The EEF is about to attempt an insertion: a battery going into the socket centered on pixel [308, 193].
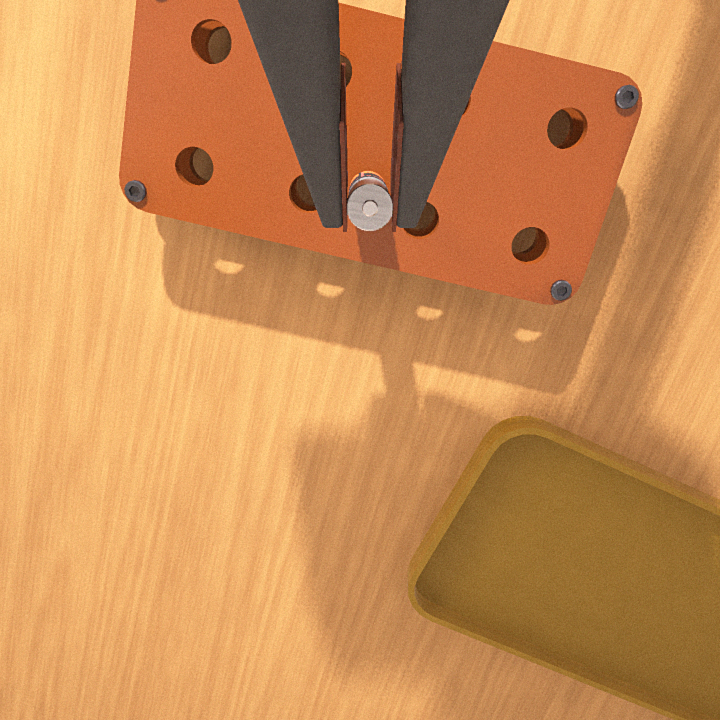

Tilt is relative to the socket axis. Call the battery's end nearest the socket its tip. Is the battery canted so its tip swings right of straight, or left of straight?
Left
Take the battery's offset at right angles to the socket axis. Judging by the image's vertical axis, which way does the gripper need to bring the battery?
Down
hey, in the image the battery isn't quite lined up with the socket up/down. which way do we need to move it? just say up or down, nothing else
down
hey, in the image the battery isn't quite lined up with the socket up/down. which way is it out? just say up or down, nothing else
up
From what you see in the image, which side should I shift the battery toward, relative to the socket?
The left
